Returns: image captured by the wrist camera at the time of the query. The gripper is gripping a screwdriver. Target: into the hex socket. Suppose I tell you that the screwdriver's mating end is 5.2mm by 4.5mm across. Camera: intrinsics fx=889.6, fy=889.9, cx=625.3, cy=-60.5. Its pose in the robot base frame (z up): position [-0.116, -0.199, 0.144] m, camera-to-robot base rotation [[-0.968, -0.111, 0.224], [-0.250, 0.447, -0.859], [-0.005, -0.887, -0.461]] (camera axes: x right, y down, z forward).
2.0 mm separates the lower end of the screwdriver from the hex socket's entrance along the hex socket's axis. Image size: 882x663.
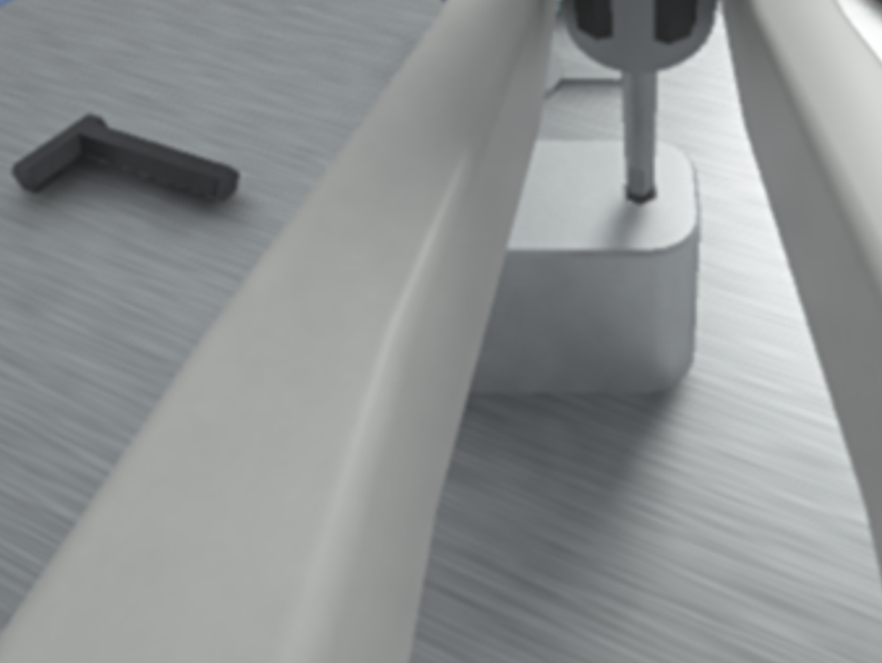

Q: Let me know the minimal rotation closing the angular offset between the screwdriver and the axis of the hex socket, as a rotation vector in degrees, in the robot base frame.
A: [21, 5, 0]

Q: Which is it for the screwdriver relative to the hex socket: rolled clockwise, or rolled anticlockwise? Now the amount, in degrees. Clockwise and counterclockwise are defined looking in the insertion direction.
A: Can't tell exactly from this view: probably between 7° anticlockwise and 36° anticlockwise. A closer look or another angle would help.

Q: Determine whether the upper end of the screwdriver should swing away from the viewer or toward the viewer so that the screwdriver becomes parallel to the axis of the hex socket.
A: away
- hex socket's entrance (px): [639, 191]
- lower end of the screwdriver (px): [639, 182]
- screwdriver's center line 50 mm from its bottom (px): [639, 10]
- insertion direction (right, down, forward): [0.00, 0.89, 0.46]
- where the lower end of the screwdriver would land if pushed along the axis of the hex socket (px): [639, 191]
